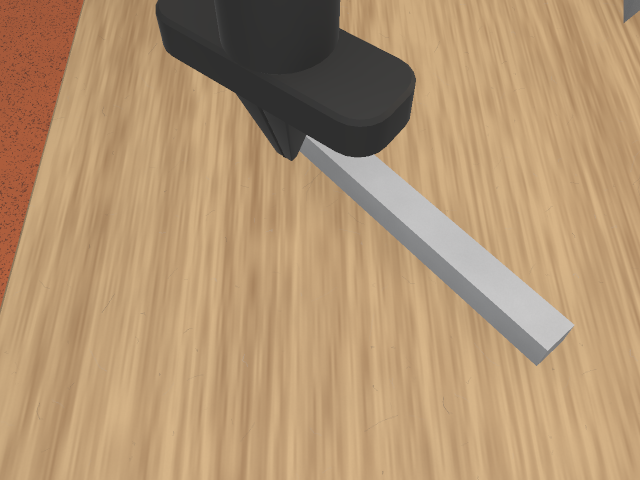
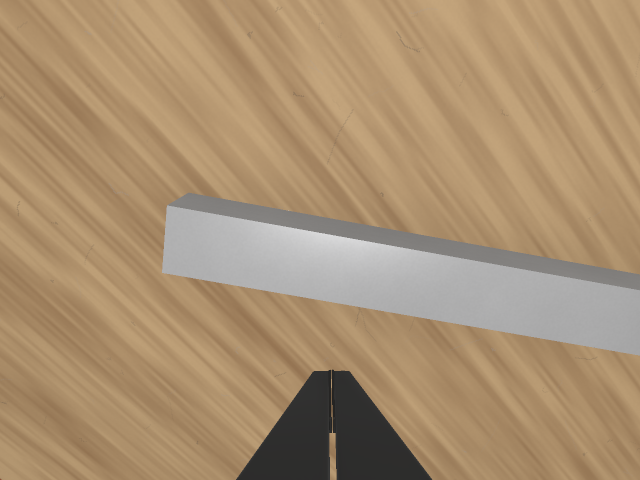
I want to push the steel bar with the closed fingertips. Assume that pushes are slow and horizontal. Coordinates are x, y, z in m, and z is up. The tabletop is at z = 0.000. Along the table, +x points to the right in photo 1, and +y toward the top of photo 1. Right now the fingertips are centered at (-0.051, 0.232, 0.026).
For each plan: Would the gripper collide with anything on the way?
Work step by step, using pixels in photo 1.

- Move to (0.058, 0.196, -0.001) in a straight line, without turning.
Path of the gripper's tip: (286, 155) to (478, 234)
Height above the table: 0.026 m to -0.001 m
After 0.036 m, a finger hits the steel bar at (355, 179).
Answer: Yes
